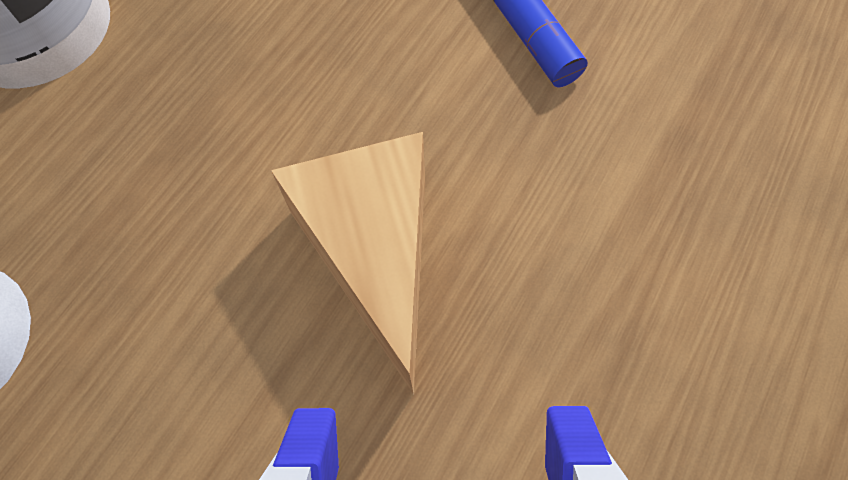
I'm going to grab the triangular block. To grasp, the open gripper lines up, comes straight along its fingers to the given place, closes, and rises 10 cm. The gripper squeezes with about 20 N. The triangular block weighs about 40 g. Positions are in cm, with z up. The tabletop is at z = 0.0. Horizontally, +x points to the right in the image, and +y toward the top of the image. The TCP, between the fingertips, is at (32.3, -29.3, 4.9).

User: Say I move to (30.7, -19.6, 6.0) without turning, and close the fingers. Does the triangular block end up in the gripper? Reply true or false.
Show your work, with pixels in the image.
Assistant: Open fingertips: (297, 103) and (473, 100)
Their height above the table: 6.0 cm
Way in: clear.
Between the pads: nothing. They close 3.6 cm to the side of it.
Answer: false

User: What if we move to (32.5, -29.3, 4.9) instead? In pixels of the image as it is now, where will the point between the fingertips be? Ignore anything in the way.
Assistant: (450, 438)
